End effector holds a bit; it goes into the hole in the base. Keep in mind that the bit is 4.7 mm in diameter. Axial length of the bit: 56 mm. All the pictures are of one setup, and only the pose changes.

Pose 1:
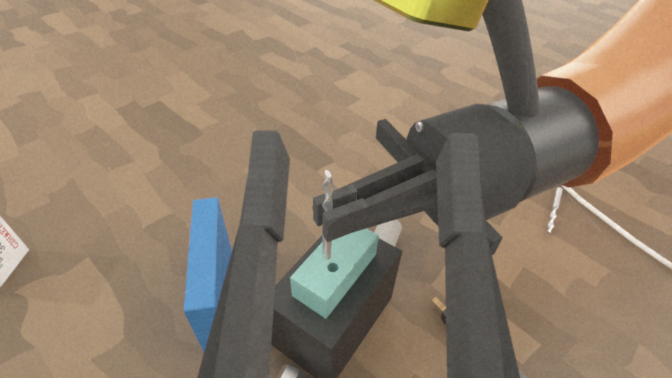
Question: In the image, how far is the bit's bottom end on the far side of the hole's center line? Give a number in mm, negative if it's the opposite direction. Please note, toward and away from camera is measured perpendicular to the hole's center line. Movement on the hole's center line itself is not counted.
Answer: -1.7
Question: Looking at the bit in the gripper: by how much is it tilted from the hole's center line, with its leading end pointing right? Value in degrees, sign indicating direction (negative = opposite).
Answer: 0
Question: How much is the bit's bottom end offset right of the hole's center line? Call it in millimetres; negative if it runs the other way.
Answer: -3.1

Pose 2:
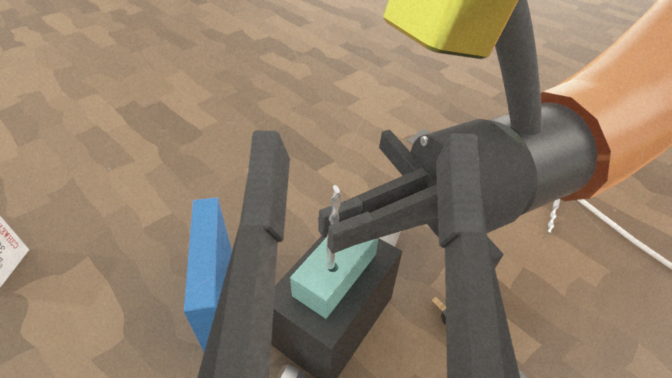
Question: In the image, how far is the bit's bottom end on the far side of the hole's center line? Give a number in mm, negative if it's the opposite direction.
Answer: -3.0
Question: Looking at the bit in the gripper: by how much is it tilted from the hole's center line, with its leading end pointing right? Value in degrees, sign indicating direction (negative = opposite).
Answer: -2
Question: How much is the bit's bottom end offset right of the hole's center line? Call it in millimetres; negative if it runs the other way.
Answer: -1.6

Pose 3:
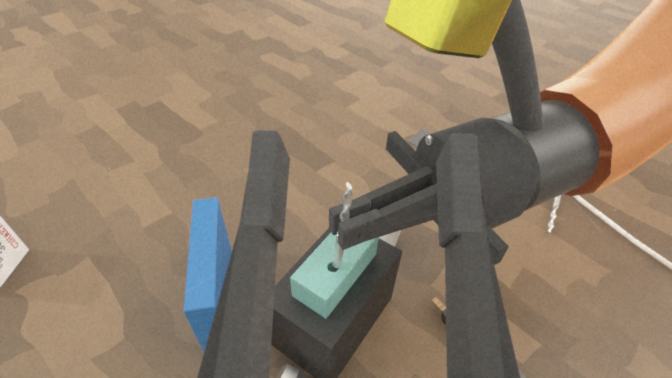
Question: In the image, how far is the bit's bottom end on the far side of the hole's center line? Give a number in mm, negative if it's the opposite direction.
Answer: 1.0
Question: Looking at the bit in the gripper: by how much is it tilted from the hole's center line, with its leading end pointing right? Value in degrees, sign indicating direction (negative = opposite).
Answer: -4
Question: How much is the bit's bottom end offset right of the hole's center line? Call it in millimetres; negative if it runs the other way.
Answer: 2.0

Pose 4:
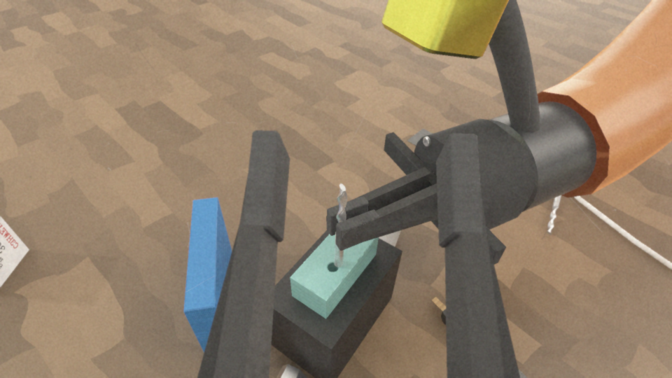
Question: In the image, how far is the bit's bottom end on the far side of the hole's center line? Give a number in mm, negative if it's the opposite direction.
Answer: 1.8
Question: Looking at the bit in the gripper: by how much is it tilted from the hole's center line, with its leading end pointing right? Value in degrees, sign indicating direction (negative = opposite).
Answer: 0
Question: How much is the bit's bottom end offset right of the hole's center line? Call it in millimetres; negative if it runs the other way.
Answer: 2.9

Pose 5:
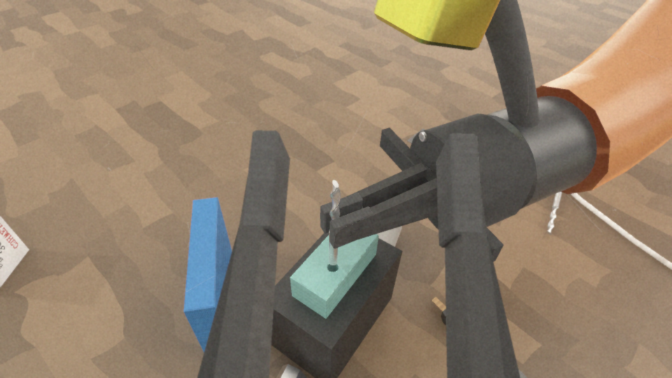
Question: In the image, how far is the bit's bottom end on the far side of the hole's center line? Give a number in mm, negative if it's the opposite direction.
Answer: 0.0
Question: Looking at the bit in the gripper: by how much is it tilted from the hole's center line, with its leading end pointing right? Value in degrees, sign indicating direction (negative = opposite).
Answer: 0
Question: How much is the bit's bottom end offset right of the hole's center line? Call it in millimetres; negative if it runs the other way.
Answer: 0.0
